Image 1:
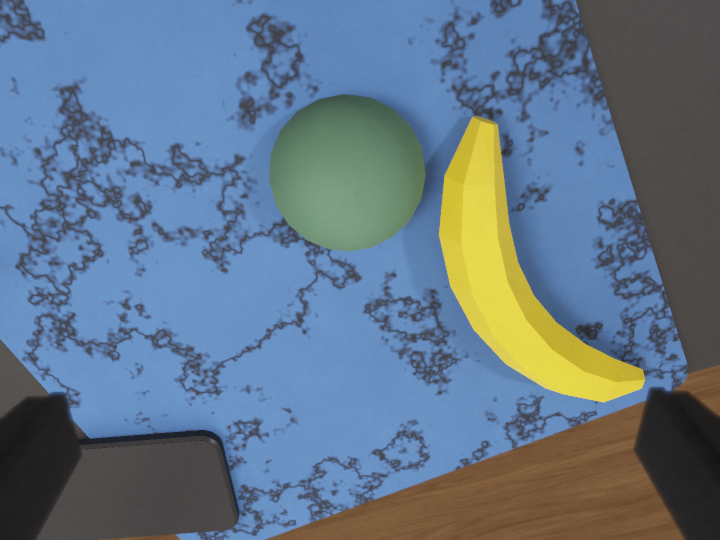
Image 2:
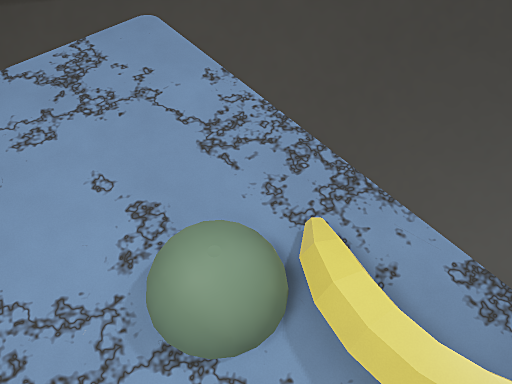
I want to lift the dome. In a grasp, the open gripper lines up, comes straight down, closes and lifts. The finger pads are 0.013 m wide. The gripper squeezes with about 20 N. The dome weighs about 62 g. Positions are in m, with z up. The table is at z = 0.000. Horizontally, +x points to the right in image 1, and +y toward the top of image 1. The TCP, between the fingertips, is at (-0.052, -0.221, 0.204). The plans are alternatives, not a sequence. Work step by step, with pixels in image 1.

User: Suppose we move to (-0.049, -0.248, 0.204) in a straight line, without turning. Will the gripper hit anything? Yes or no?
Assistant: Path of the gripper's tip: (358, 420) to (376, 539)
Height above the table: 0.204 m to 0.204 m
Nothing is in the way.
Answer: No

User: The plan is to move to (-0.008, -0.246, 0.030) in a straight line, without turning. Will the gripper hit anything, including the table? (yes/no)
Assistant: Path of the gripper's tip: (358, 420) to (458, 196)
Height above the table: 0.204 m to 0.030 m
After 0.176 m, a finger hits the dome at (349, 207).
Answer: yes
